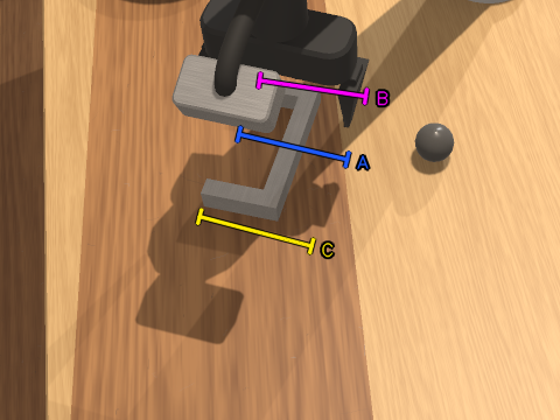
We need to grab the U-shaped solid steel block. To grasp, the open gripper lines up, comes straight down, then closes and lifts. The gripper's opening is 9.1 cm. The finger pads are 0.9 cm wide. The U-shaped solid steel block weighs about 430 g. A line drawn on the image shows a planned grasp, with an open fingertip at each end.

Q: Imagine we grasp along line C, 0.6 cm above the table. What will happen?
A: The fingers miss it, and close on air.
